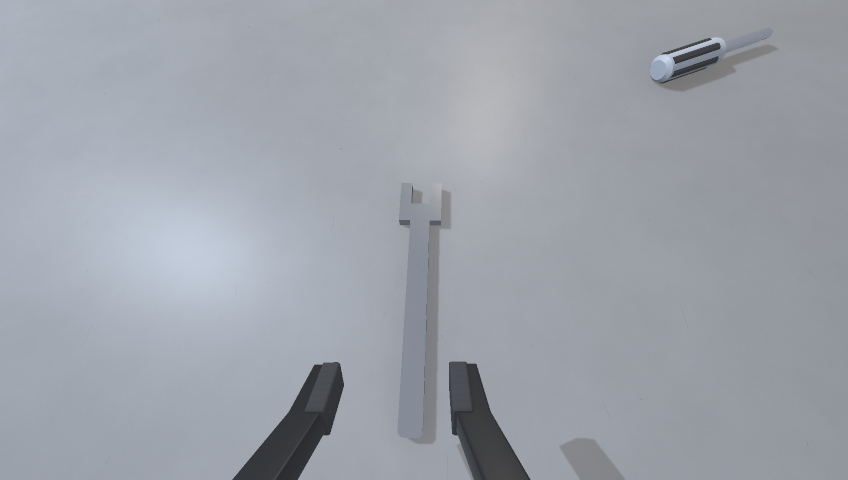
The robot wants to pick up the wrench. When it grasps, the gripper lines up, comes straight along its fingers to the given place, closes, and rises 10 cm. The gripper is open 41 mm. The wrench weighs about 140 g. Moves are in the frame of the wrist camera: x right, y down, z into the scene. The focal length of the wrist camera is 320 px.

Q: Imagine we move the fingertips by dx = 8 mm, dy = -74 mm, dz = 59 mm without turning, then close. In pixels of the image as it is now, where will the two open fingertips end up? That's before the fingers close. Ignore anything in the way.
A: [383, 200] and [454, 198]

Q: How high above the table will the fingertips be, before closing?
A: 42 mm

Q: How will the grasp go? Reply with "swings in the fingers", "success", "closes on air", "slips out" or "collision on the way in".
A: closes on air

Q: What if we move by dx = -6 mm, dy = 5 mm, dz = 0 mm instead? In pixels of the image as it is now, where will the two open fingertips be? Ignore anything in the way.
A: [326, 385] and [432, 385]

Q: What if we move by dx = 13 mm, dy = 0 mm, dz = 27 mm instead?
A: [385, 349] and [472, 348]

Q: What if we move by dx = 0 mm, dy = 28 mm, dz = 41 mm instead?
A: [362, 394] and [442, 394]

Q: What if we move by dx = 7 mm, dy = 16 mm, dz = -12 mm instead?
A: [354, 434] and [472, 434]
